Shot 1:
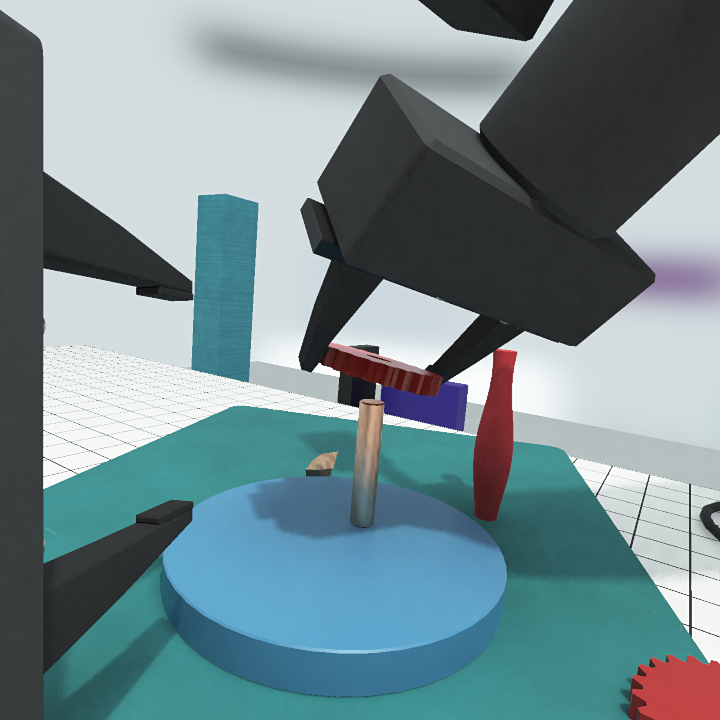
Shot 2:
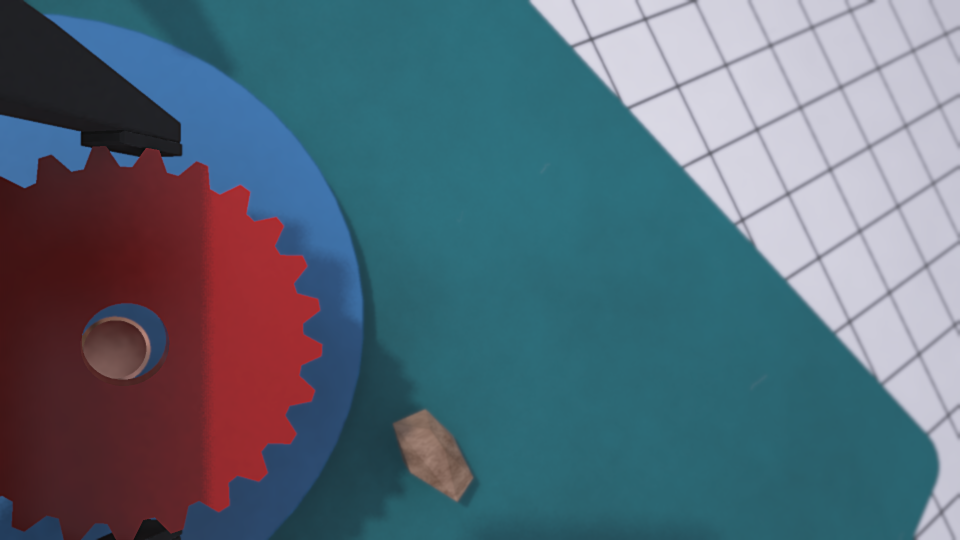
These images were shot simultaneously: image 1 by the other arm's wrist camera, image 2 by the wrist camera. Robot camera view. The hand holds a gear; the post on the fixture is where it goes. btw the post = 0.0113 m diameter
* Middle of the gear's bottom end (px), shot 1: (373, 375)
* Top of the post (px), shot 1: (372, 401)
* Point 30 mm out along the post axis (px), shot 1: (377, 334)
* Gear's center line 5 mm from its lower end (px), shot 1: (376, 365)
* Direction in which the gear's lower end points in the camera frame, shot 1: [-0.28, 0.96, 0.07]
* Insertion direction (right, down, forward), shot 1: [-0.08, 0.99, 0.13]
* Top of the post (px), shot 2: (115, 349)
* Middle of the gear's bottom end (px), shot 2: (124, 340)
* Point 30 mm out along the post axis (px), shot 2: (133, 324)
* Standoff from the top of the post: 1.16 cm
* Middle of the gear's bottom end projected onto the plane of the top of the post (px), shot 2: (118, 348)
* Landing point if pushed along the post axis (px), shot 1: (371, 401)
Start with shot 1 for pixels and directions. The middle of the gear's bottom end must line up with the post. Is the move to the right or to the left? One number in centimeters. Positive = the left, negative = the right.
-0.03
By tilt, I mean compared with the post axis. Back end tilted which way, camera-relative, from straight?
Away from the camera.
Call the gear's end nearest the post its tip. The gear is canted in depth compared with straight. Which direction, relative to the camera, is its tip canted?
Toward the camera
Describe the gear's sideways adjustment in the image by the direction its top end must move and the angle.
Left, 12°
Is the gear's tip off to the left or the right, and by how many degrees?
The left, 12°
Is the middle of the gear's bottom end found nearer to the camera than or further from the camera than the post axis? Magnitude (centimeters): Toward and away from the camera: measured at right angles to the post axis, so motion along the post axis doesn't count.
0.04 cm further
